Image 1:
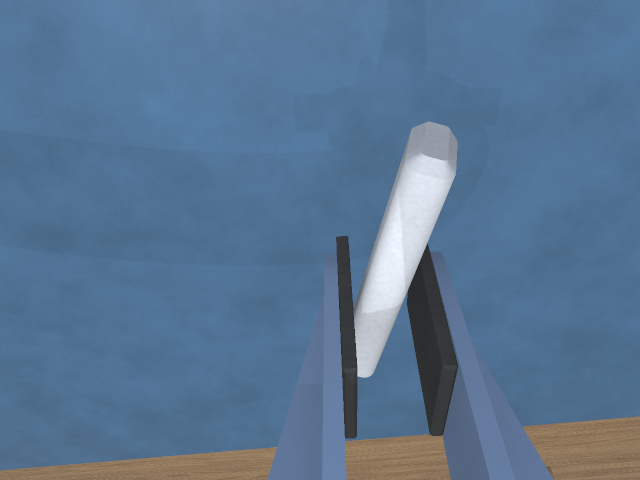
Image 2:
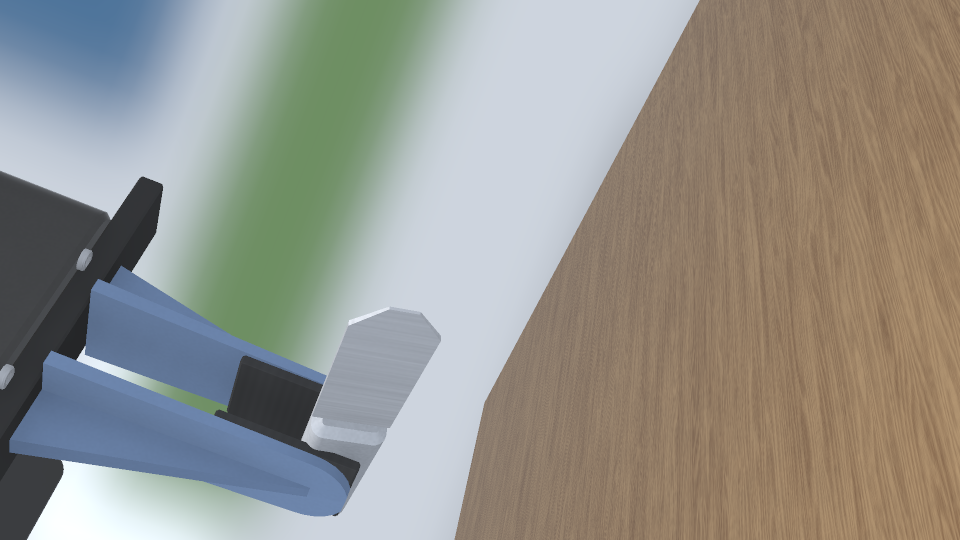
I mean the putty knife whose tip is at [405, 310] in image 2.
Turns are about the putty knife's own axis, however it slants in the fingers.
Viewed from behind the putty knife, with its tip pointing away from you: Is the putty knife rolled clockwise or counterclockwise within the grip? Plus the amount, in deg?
13 degrees clockwise
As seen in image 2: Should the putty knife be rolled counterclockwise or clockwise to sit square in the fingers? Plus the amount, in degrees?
13 degrees clockwise
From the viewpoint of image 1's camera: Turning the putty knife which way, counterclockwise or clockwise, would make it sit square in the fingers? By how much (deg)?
13 degrees counterclockwise
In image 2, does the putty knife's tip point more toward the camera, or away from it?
Toward
